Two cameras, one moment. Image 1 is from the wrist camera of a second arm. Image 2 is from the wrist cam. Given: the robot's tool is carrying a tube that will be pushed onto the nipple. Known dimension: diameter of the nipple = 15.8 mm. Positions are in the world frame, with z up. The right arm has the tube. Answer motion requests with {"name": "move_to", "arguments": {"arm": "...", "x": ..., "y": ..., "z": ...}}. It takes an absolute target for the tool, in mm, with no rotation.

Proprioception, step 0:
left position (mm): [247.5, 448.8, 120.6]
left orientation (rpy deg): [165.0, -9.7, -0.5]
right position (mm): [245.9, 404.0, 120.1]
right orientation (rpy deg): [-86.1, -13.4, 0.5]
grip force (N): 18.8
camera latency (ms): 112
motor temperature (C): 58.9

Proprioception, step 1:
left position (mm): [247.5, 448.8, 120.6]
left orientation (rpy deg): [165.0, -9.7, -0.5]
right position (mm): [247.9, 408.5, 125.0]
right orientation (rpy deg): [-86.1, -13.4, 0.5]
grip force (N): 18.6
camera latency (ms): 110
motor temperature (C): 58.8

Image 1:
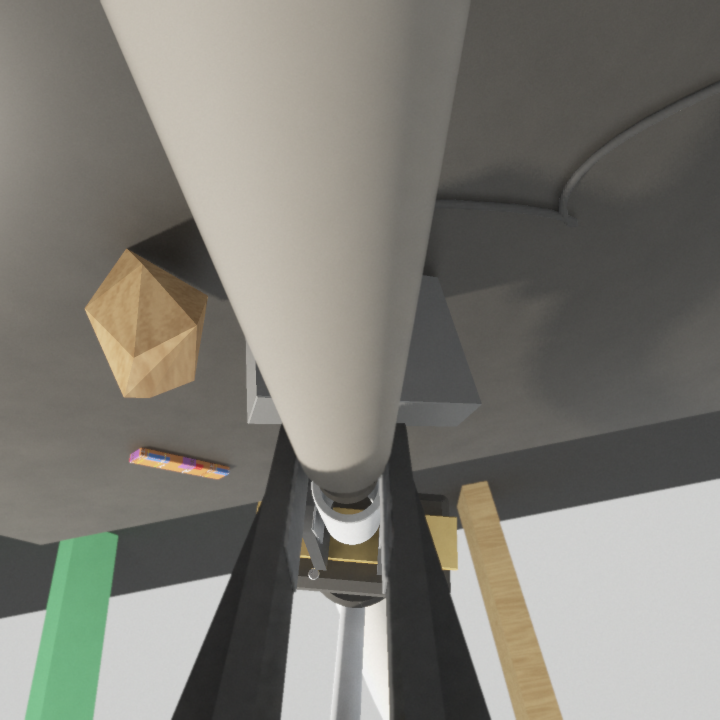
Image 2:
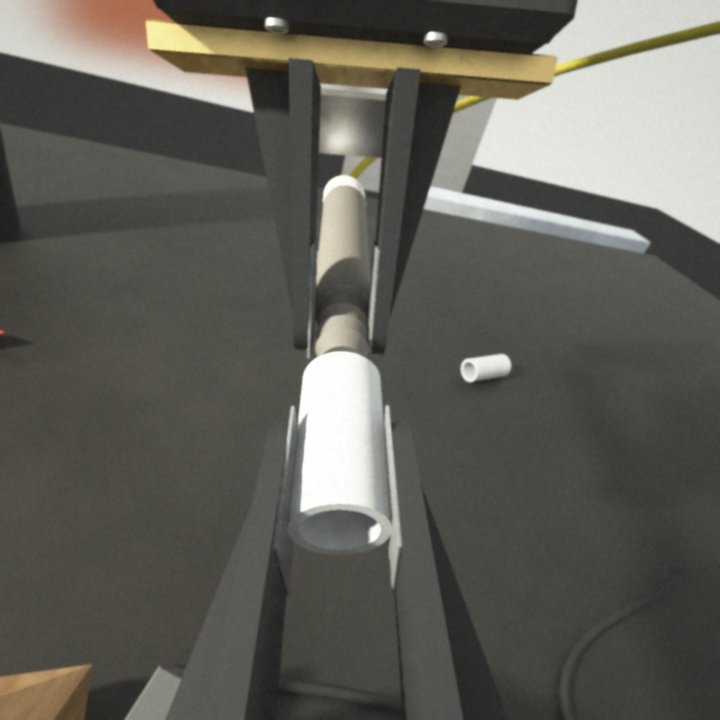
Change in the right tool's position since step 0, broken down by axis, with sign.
[2.0, 4.5, 4.9]

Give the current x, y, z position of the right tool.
[247.9, 408.5, 125.0]

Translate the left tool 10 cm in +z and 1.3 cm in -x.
{"name": "move_to", "arguments": {"arm": "left", "x": 234.5, "y": 448.8, "z": 220.6}}
